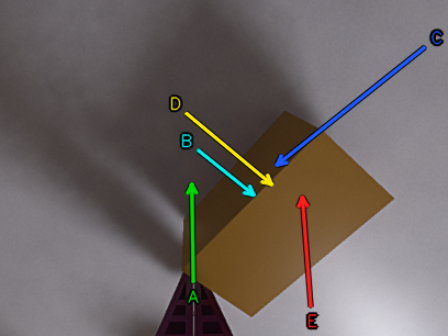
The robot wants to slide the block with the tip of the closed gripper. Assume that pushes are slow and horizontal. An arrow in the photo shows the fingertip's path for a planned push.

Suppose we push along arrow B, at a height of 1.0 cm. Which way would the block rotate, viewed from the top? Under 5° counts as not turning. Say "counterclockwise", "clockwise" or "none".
none
